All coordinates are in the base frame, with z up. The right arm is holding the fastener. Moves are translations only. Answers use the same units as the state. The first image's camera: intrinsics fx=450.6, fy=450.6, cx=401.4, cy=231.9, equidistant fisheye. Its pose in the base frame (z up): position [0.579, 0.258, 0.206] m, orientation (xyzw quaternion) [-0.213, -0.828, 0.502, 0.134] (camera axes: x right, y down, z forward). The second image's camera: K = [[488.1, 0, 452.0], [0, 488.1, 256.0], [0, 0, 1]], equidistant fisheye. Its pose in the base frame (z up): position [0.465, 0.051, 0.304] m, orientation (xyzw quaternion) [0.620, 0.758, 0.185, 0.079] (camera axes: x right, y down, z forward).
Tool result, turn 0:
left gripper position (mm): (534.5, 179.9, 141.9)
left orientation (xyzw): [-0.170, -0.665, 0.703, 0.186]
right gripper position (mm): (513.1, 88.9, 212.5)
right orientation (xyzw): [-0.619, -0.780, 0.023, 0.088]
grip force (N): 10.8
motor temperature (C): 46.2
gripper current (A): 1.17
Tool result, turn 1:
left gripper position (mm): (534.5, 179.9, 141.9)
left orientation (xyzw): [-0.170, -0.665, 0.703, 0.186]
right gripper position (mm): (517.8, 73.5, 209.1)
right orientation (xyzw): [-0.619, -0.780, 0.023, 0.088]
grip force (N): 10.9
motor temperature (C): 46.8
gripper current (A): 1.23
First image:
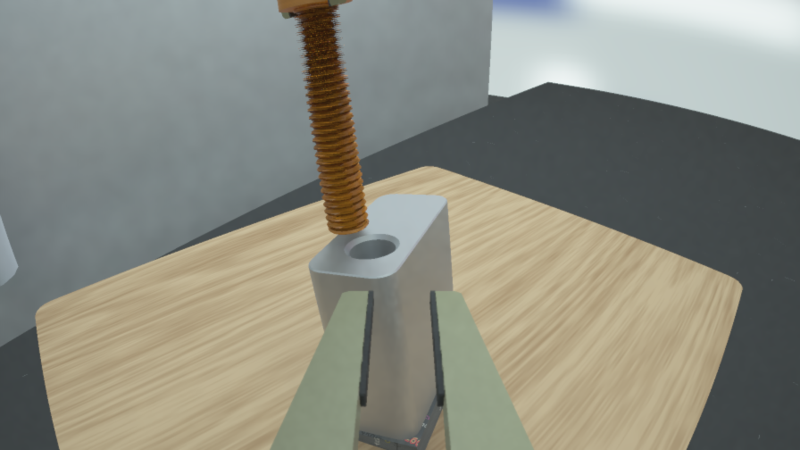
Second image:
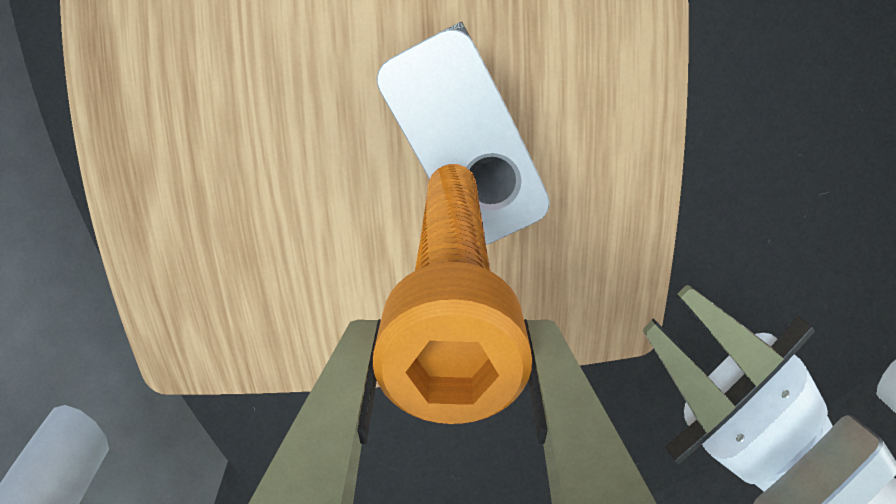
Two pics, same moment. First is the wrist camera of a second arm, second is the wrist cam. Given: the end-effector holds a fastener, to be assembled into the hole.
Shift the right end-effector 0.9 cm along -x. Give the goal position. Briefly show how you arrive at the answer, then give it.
Now at (517.8, 73.5, 209.1)
Move by (-9.0, 0.0, 0.0)
x: 517.8 - 9.0 = 508.8
y: 73.5 + 0.0 = 73.5
z: 209.1 + 0.0 = 209.1
=> (508.8, 73.5, 209.1)

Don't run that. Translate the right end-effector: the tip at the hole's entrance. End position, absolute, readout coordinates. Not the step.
(513.6, 89.8, 205.6)
